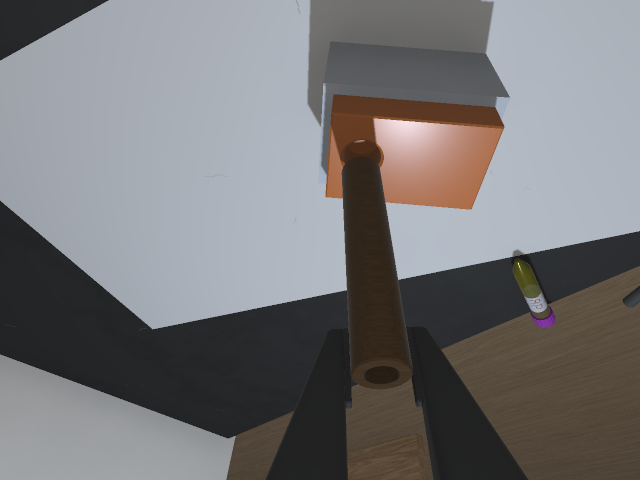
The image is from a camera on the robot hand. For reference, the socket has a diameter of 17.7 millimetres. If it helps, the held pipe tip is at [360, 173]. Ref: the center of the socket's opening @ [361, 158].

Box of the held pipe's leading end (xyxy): [341, 156, 380, 188]
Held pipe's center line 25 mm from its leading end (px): [364, 208]
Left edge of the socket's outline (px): [342, 158]
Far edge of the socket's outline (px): [361, 174]
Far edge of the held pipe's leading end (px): [360, 188]
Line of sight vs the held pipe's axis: 35°
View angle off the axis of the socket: 33°
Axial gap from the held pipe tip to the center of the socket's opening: 9.0 mm
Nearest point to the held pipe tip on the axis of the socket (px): [361, 169]
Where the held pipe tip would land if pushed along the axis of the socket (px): [361, 161]
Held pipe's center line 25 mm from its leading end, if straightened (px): [360, 208]

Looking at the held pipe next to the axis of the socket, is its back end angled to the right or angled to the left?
Right

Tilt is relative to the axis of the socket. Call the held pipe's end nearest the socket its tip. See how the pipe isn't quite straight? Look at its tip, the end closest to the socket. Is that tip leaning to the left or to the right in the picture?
Left

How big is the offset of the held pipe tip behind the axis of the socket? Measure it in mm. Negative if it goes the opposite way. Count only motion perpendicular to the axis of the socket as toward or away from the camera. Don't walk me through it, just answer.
1.9

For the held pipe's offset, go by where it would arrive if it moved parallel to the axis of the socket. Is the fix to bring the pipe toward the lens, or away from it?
Toward the lens, 1.9 mm.

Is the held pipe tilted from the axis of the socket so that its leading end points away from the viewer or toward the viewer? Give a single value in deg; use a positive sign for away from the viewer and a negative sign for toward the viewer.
1
